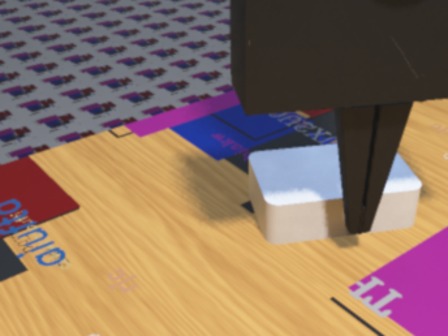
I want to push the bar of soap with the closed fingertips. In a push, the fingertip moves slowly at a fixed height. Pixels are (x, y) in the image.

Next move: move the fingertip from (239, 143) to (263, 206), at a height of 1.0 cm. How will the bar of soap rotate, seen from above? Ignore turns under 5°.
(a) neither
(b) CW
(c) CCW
c
